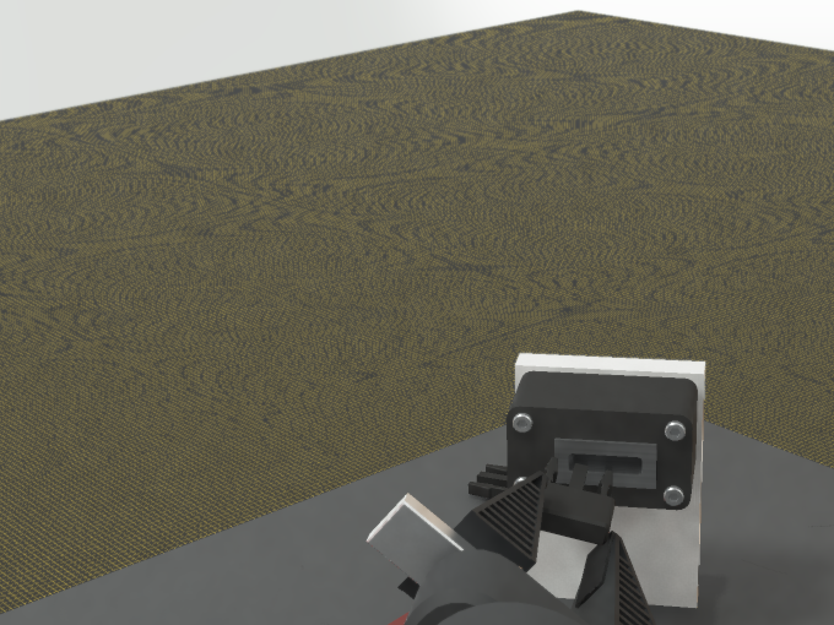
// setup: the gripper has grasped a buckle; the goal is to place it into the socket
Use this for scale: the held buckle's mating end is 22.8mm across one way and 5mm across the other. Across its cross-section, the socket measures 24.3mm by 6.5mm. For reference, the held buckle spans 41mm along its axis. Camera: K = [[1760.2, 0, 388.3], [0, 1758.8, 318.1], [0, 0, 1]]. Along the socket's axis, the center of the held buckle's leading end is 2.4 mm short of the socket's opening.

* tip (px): (580, 470)
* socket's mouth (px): (605, 464)
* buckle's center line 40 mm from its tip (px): (566, 524)
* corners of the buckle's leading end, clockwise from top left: (551, 456), (612, 471), (609, 484), (548, 469)
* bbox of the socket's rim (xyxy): [568, 453, 642, 475]
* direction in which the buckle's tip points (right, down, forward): [0.21, -0.34, 0.92]
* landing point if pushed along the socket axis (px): (581, 467)
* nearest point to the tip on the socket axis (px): (604, 467)
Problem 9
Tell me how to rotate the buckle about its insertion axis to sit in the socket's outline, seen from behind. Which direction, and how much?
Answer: Counterclockwise, 11 degrees
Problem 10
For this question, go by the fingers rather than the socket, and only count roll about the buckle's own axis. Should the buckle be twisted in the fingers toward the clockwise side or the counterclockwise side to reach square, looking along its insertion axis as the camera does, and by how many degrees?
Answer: the clockwise side, 29 degrees
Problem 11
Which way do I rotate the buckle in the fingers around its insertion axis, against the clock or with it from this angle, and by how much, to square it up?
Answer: With the clock, 29°
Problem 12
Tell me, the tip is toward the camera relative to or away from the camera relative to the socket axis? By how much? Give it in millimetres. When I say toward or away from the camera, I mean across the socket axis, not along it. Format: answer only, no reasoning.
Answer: away, 3 mm
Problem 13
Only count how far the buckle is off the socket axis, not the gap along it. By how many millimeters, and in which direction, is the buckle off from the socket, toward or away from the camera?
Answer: 3 mm away from the camera
